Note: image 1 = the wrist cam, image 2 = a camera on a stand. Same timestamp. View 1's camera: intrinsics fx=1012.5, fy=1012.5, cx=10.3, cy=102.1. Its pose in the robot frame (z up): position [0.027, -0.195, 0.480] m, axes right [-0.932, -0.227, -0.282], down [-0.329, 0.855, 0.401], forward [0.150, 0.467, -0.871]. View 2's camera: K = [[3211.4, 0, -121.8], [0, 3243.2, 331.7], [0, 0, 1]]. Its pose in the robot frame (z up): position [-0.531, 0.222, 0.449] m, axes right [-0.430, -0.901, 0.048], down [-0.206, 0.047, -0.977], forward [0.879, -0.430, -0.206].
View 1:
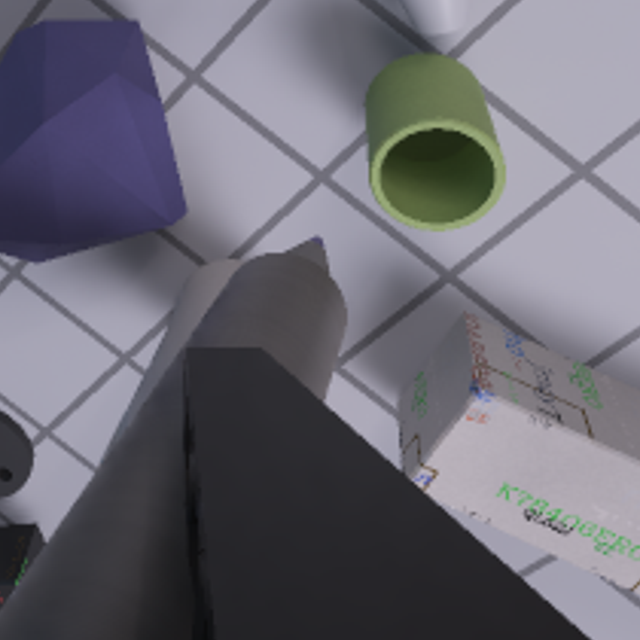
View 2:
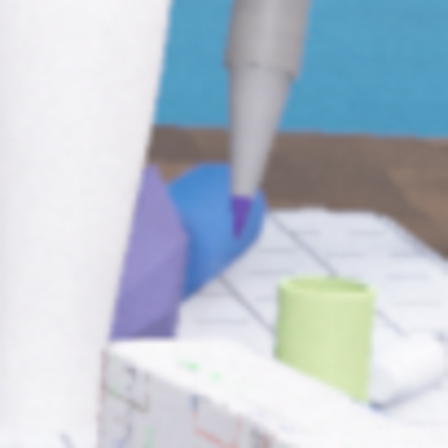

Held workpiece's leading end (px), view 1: (318, 240)
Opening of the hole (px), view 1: (436, 177)
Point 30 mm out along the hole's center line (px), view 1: (456, 287)
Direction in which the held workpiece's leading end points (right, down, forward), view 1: [0.40, -0.14, 0.90]
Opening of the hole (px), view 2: (327, 284)
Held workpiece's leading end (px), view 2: (236, 238)
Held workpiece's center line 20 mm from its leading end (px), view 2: (251, 137)
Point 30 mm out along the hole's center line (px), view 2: (339, 131)
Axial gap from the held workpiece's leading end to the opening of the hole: 7 mm
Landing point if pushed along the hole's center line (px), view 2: (233, 274)
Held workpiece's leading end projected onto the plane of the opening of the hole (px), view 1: (318, 217)

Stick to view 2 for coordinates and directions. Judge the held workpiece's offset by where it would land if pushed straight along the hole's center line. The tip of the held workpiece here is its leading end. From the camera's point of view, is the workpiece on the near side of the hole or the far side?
The far side.

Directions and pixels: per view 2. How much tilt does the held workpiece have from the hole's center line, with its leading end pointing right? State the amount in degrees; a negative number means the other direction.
-4

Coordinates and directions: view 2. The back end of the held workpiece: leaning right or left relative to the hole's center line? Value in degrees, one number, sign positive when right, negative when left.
4

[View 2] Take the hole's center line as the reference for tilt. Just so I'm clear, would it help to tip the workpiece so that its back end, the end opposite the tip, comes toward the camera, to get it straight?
Yes

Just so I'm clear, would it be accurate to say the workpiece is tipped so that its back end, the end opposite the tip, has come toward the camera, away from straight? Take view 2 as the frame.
No

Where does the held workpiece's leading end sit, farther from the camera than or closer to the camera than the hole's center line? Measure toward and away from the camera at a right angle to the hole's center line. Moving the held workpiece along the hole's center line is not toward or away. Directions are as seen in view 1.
Farther

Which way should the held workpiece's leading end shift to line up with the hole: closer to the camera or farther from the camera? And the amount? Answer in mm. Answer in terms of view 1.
6 mm closer

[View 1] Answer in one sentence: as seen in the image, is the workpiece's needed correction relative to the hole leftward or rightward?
Its needed correction is rightward.

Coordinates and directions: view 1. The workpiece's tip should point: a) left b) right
a

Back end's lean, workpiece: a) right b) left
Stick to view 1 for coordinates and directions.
b
